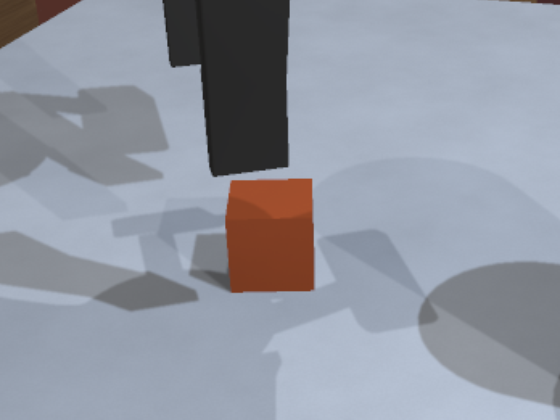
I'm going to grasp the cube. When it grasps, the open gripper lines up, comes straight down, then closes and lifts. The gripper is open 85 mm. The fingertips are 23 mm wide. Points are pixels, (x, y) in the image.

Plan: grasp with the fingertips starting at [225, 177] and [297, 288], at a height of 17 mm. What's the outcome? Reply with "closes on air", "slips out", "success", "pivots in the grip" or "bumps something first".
success
